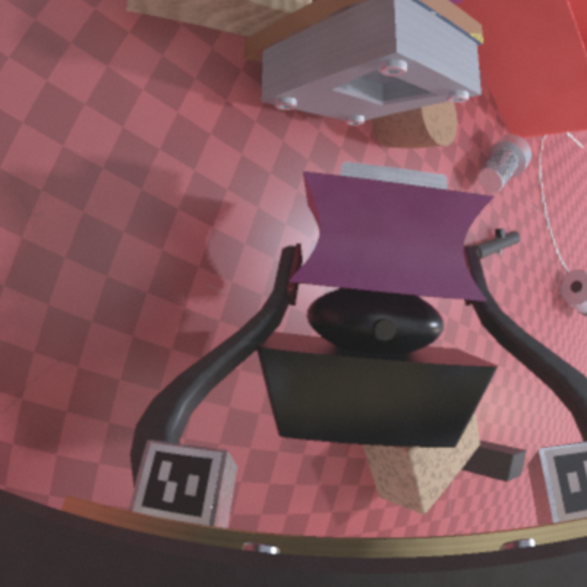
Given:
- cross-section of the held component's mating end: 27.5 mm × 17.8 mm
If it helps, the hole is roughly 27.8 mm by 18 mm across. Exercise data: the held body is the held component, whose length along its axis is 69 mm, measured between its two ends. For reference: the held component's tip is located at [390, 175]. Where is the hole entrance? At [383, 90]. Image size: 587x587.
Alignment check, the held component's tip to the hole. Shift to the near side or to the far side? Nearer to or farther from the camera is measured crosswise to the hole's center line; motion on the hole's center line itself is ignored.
Far side
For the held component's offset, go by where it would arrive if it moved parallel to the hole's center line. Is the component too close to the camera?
Yes.
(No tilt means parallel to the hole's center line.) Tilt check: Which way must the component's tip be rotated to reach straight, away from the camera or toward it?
The tip must be rotated 8° toward the camera.
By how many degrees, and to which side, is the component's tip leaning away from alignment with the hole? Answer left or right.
7 degrees, right
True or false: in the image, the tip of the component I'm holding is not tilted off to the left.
True
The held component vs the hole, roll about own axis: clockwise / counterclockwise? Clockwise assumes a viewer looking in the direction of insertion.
Counterclockwise
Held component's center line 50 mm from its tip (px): [371, 360]
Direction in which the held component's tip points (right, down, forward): [0.10, -0.99, 0.12]
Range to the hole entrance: 13.6 cm
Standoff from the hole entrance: 27 mm
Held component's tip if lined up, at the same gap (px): [386, 178]
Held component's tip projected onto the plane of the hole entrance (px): [387, 83]
